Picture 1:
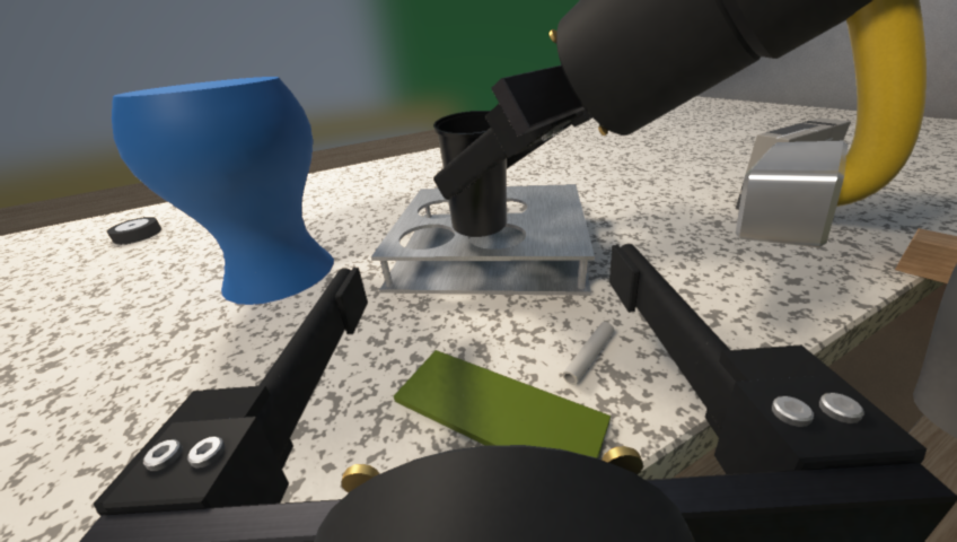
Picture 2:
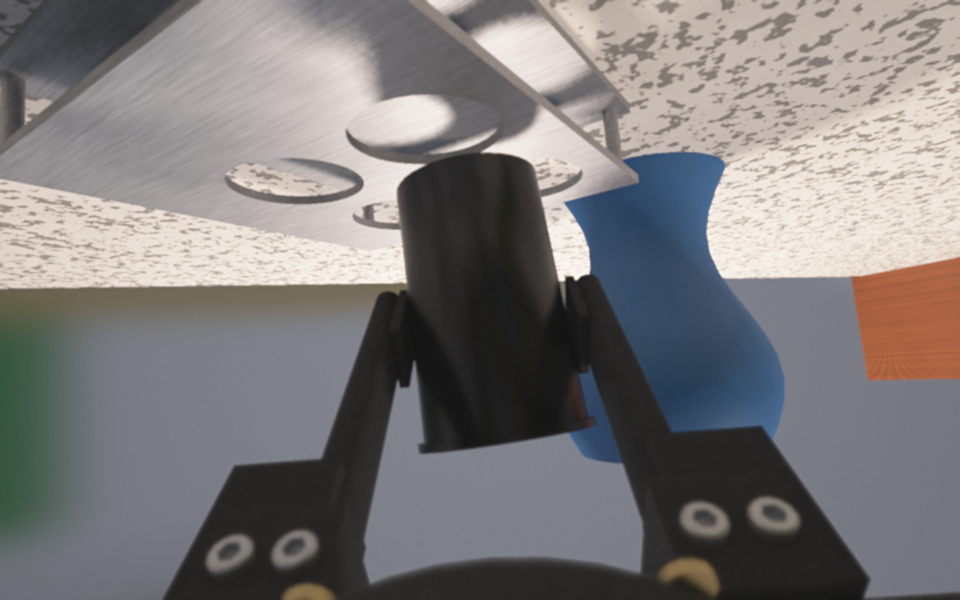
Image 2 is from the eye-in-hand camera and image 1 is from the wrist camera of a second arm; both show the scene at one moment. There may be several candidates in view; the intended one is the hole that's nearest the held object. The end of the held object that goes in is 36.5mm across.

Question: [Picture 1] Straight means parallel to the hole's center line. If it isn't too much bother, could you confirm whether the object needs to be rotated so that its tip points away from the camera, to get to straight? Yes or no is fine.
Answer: No
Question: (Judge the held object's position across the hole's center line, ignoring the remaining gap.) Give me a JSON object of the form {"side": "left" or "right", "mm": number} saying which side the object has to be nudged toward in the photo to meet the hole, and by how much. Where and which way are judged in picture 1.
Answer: {"side": "right", "mm": 11.3}
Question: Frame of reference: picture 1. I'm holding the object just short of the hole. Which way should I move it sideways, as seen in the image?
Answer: Right.
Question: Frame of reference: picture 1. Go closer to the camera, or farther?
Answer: Farther.
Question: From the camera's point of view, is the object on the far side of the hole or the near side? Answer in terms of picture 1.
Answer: The near side
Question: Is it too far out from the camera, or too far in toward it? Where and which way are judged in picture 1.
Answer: Too far in toward the camera, 2.2 mm.
